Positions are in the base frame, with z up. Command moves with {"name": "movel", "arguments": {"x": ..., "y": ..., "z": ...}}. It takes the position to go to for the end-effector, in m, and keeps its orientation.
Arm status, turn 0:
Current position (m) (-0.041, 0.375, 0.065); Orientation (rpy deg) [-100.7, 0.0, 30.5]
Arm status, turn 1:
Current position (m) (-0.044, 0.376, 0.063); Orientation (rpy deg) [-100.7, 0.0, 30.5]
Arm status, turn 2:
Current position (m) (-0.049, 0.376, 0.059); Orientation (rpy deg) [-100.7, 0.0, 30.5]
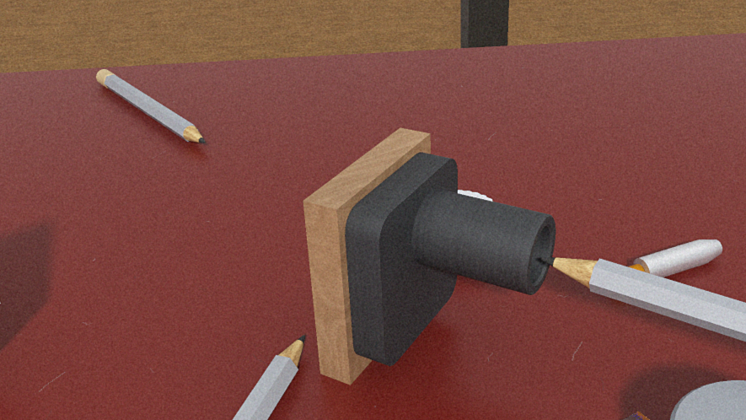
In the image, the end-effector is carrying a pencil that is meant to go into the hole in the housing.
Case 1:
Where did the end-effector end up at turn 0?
(-0.041, 0.375, 0.065)
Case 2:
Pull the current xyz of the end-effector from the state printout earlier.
(-0.049, 0.376, 0.059)
